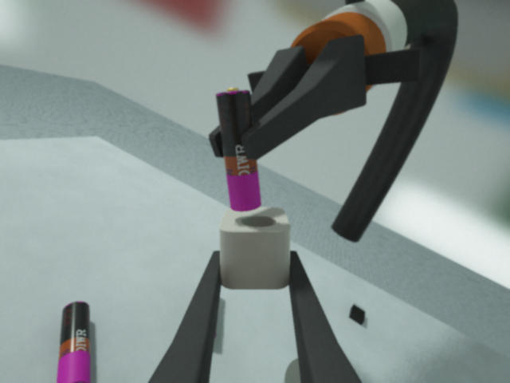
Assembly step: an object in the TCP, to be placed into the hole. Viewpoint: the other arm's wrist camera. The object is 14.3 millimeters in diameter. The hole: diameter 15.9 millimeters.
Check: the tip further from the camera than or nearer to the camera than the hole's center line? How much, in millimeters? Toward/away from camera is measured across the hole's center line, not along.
further, 2 mm

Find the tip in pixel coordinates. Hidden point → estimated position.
[246, 206]

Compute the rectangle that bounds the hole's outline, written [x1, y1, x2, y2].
[241, 216, 276, 226]

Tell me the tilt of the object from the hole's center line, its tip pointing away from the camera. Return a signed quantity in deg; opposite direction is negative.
+5

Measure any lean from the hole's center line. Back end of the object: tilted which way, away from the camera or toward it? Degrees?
Toward the camera, 5°

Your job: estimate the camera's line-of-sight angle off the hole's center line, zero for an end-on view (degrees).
72°

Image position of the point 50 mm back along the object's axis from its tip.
[232, 91]

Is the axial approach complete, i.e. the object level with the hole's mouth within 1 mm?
no

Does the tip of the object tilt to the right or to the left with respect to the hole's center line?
right

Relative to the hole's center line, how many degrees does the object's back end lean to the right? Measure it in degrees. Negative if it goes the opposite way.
-6

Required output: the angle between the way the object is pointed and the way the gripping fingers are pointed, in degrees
72°

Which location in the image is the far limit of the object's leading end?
[246, 201]

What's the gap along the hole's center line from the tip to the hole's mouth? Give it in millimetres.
6 mm

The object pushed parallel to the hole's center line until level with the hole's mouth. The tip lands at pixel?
[246, 219]

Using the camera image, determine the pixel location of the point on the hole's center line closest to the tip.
[259, 207]

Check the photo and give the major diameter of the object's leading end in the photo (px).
31 px

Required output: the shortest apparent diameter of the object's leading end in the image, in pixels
10 px

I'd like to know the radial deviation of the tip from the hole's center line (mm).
6 mm
